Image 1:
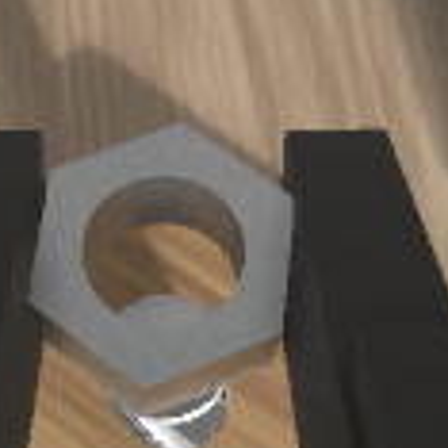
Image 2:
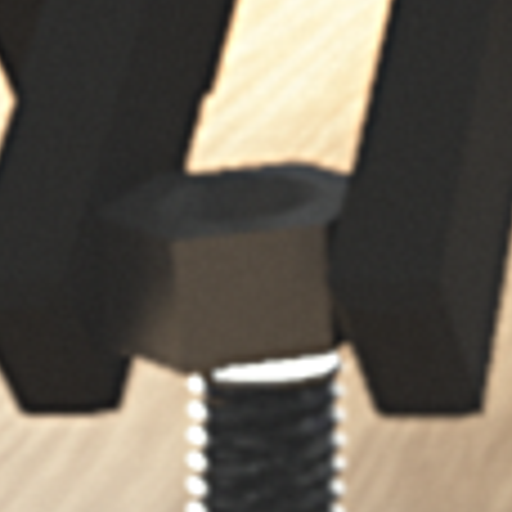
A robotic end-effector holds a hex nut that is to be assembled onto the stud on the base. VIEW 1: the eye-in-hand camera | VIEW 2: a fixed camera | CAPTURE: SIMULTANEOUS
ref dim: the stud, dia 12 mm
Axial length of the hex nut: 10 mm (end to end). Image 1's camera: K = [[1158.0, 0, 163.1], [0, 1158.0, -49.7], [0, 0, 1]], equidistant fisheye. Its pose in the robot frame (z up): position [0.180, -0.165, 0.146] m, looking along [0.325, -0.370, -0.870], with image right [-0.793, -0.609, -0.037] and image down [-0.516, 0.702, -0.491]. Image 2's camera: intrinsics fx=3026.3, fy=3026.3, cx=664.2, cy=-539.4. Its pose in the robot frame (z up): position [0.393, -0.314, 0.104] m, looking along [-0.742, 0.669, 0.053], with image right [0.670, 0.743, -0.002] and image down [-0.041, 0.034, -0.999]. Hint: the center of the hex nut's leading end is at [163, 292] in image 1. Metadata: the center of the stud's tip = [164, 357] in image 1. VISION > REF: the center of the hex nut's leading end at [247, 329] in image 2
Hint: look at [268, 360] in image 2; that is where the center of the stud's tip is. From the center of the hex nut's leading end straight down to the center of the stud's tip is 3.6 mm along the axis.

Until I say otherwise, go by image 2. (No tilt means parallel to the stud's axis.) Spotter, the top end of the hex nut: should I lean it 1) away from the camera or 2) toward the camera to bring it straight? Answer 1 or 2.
1
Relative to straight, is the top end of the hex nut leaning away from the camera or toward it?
It leans 5 degrees toward the camera.
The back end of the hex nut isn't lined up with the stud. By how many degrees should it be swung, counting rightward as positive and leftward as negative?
+4°
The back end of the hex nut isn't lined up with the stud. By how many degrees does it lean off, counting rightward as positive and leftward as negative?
-4°
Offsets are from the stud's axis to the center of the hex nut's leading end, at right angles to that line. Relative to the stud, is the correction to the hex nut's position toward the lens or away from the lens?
Away from the lens
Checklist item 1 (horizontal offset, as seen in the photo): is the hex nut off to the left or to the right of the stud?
Left
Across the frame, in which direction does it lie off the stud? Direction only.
left
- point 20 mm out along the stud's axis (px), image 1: [154, 311]
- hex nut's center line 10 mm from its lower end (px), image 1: [163, 251]
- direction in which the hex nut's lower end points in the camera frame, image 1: [0.00, 0.58, 0.82]
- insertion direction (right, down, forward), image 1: [0.04, 0.49, 0.87]
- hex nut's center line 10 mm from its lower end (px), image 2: [239, 200]
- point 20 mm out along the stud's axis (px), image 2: [269, 102]
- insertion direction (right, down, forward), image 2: [0.00, 1.00, -0.05]
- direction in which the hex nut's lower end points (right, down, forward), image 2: [0.06, 1.00, 0.04]
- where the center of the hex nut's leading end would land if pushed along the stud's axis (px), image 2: [247, 376]
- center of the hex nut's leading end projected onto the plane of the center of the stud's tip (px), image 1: [164, 300]
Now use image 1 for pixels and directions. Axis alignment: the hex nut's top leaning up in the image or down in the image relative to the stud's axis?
up
